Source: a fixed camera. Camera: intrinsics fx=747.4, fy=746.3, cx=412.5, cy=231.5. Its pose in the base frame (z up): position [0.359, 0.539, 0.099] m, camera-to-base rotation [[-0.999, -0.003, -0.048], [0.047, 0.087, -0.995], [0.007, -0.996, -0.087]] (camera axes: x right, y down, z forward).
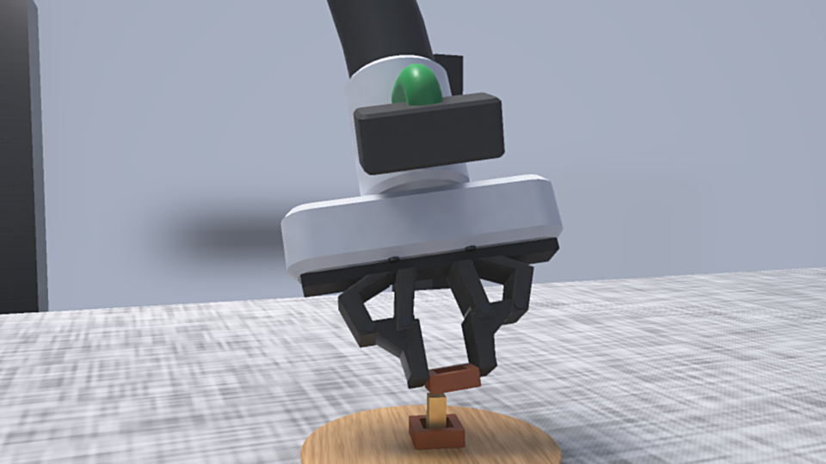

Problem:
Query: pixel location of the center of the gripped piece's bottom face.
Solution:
(452, 387)

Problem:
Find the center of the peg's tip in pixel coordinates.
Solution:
(436, 395)

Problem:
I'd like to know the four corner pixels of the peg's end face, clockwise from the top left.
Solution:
(426, 392), (443, 392), (446, 397), (429, 397)

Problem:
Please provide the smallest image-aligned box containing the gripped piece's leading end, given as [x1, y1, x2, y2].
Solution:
[424, 379, 482, 395]

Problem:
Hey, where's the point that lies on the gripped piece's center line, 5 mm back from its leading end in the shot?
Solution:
(450, 375)

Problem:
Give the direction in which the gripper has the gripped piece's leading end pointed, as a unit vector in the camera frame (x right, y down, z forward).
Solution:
[0.14, 0.99, -0.04]

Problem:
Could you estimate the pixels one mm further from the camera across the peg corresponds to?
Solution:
0.7

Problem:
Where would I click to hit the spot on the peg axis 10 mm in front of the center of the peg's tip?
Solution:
(436, 372)

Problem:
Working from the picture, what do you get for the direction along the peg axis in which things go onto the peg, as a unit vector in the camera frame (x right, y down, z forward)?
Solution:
[-0.01, 1.00, 0.09]

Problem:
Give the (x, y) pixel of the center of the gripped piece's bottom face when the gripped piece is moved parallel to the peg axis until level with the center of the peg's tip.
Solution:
(452, 396)

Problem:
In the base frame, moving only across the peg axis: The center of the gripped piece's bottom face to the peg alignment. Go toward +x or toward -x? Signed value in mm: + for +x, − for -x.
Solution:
6.7

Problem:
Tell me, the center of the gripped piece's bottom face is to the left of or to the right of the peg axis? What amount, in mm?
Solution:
6.8 mm right

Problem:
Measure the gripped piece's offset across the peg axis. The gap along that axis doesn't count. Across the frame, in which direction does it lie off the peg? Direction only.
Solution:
right

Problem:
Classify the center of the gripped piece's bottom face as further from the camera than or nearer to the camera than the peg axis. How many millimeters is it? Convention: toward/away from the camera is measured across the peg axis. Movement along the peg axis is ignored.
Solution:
1.3 mm nearer

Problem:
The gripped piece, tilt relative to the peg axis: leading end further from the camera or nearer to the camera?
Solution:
Nearer

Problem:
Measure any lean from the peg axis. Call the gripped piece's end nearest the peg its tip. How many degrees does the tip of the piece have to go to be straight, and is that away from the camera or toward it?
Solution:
6.8°, away from the camera

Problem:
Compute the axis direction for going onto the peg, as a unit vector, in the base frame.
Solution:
[0.00, 0.00, -1.00]

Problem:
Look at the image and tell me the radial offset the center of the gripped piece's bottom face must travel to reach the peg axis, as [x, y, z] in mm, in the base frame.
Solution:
[6.7, -1.9, 0.0]

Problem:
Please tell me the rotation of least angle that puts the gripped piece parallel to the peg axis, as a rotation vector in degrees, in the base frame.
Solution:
[-8, -8, 0]

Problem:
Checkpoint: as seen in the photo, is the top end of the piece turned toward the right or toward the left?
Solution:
left

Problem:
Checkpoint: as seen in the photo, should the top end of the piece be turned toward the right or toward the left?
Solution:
right
